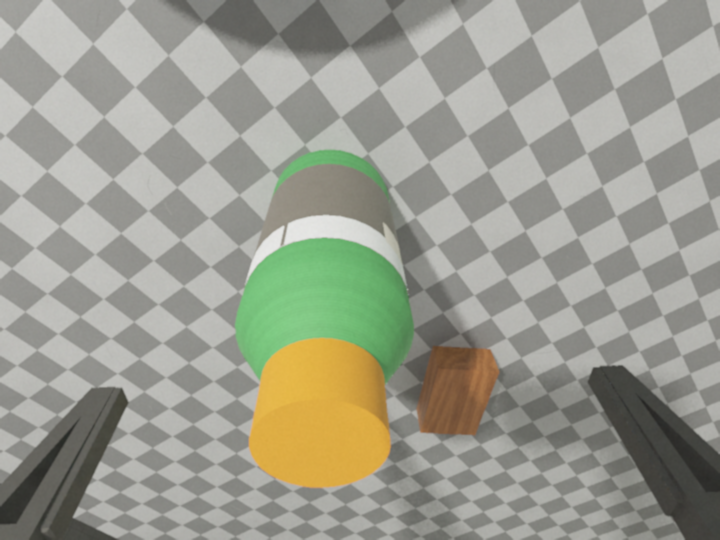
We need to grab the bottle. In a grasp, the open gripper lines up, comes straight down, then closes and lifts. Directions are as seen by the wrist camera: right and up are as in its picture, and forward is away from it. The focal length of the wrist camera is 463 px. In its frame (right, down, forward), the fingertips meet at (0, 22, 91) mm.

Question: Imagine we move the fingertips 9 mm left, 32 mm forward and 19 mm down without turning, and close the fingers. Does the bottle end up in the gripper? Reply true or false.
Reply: false

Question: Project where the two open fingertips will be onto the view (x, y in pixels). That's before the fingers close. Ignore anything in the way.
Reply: (155, 434) and (497, 419)
